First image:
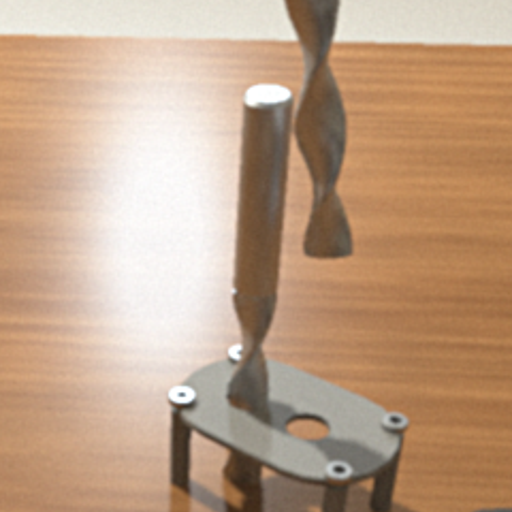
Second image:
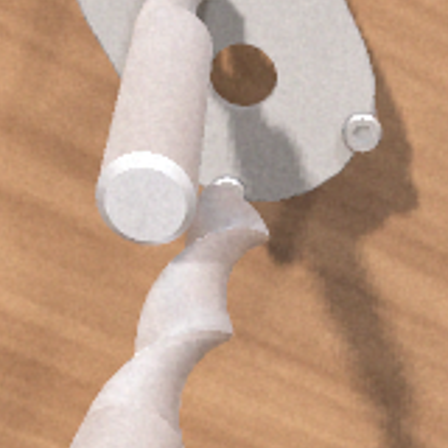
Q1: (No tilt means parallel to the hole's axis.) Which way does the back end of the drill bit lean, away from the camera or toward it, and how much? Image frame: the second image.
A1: Toward the camera, 2.8 degrees.
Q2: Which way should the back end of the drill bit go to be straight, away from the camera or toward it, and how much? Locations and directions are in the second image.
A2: Away from the camera, 2.8 degrees.
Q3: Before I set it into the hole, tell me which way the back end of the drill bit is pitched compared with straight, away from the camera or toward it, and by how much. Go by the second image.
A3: Toward the camera by 2.8°
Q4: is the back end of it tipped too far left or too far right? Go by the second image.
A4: left
